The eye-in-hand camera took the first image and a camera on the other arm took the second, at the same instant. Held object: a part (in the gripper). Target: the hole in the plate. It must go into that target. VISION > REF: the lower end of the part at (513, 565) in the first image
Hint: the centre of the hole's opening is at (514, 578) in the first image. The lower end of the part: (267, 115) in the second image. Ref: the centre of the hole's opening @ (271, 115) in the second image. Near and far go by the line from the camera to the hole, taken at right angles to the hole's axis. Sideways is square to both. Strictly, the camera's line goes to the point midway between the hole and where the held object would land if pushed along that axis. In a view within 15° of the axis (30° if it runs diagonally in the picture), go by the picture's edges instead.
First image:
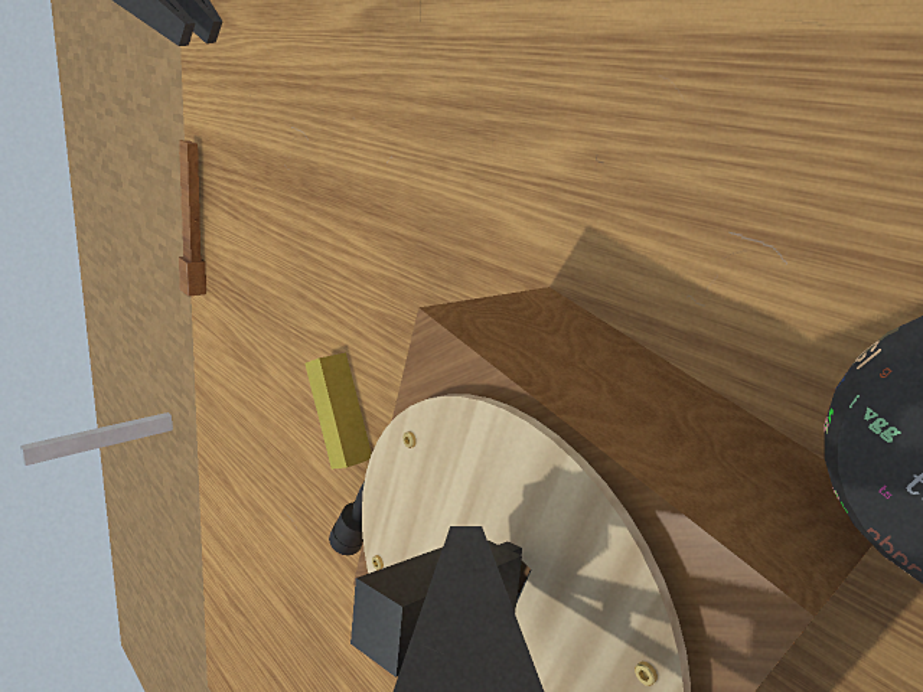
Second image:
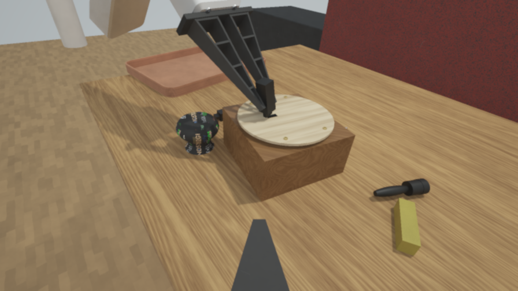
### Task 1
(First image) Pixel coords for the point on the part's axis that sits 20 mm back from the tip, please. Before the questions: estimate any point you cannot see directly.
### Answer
(452, 592)
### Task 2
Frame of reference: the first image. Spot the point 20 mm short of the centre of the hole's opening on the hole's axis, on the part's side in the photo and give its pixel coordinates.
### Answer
(450, 617)
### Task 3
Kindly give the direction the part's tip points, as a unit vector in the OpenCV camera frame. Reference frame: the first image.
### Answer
[0.67, -0.03, 0.74]
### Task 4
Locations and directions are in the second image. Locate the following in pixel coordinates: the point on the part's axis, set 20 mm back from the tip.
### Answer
(266, 99)
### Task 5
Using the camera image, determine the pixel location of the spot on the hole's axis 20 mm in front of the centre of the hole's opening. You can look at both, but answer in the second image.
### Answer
(273, 99)
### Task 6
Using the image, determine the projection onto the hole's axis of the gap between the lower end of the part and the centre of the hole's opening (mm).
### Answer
2.3 mm
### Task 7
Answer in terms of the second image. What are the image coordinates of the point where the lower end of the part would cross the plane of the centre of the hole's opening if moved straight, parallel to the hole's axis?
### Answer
(267, 117)
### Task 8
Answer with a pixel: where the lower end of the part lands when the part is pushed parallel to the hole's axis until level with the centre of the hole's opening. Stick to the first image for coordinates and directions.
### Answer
(519, 561)
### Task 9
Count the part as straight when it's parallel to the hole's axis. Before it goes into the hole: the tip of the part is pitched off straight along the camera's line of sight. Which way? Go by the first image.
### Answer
Away from the lens
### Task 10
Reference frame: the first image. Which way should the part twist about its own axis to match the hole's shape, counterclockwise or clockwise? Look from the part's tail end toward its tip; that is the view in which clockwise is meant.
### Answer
clockwise
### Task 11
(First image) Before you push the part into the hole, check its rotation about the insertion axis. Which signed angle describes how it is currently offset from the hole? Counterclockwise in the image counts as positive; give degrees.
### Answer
+22°
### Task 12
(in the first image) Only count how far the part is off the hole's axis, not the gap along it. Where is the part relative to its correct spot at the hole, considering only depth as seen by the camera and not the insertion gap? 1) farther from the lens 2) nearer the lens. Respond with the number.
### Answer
2
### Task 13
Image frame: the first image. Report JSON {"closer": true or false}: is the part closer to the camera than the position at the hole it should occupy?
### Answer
{"closer": true}
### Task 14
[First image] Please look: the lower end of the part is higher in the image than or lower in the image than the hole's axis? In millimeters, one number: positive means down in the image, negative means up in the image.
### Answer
-2.6
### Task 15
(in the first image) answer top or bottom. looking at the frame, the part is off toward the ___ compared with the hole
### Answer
top
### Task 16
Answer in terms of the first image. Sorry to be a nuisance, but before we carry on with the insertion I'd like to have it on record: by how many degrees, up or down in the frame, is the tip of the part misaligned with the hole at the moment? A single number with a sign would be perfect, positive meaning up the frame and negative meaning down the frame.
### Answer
-4°
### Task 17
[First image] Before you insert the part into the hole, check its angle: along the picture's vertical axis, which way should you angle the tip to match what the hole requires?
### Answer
Up
